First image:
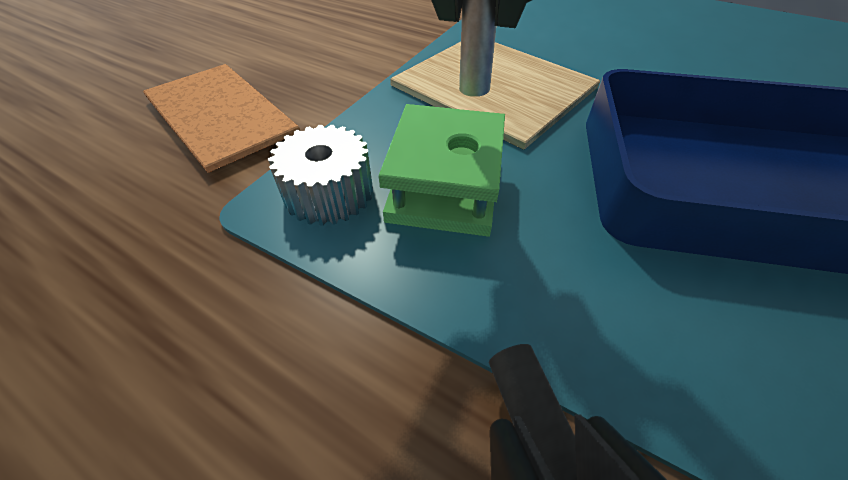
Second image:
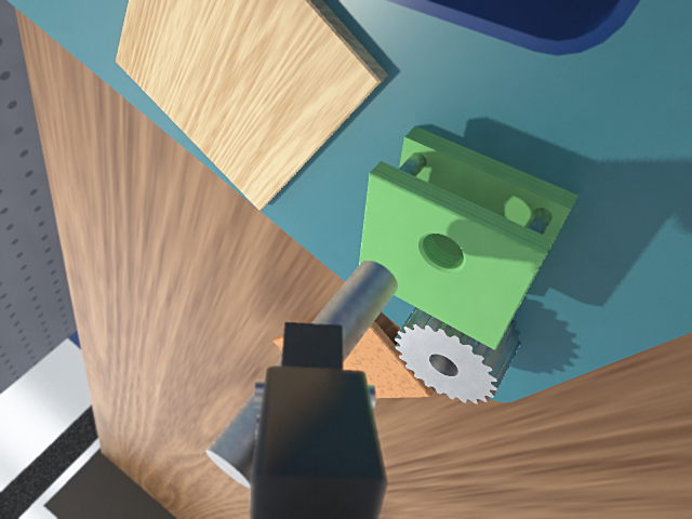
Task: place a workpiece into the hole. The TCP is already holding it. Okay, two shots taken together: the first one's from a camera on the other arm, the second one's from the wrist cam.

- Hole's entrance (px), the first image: (463, 143)
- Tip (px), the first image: (474, 88)
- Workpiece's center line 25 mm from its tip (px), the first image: (479, 13)
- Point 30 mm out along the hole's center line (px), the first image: (470, 67)
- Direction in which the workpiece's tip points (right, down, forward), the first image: [0.03, 0.65, 0.76]
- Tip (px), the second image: (378, 277)
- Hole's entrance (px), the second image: (441, 253)
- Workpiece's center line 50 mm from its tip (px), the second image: (248, 443)
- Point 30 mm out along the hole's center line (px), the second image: (383, 332)
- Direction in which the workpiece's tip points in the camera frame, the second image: [0.55, -0.65, 0.53]
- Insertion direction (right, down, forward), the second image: [0.55, -0.62, 0.56]
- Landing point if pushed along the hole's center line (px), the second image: (412, 234)
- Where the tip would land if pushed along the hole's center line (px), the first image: (470, 130)
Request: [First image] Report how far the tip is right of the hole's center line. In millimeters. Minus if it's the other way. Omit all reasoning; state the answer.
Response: 2
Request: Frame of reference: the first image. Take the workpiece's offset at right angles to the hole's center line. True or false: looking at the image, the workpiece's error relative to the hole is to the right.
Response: True
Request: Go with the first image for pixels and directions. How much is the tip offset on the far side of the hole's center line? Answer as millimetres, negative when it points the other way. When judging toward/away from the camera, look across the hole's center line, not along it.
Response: 9
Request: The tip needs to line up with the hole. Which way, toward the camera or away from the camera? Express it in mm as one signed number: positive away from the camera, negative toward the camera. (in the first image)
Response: -9
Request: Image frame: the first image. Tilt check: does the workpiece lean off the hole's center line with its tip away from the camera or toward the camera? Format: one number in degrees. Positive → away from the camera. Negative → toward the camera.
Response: 0
